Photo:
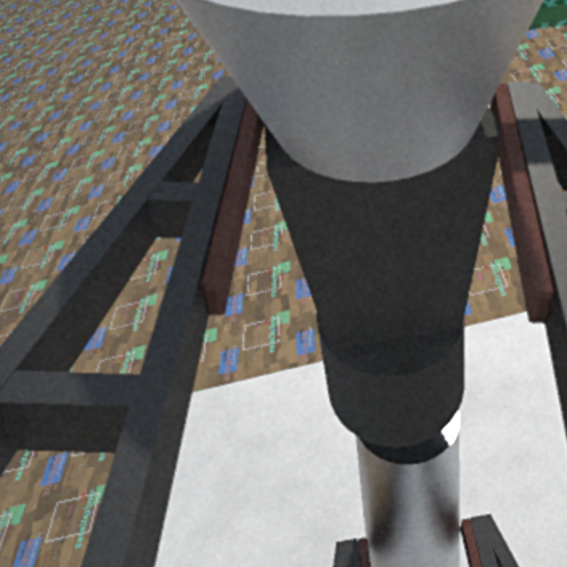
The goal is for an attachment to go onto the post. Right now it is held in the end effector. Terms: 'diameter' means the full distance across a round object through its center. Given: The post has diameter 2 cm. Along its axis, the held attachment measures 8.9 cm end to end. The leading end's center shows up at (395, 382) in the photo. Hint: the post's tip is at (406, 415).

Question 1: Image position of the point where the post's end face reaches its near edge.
(409, 464)
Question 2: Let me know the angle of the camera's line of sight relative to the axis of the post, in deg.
37°
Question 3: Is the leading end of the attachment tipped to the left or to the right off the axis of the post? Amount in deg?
0°
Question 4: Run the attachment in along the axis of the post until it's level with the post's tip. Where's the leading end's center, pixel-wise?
(397, 418)
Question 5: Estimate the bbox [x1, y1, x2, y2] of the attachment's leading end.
[327, 325, 464, 447]
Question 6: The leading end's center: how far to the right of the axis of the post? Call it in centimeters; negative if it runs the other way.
-0.16
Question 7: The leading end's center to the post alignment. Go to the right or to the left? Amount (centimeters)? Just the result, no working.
right, 0.16 cm
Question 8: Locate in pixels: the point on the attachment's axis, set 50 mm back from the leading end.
(380, 170)
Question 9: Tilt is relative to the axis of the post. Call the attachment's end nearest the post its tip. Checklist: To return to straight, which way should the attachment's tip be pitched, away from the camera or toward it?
The tip should be pitched 5° toward the camera.
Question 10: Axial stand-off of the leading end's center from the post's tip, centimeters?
1.00 cm
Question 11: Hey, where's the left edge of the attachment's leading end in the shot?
(327, 385)
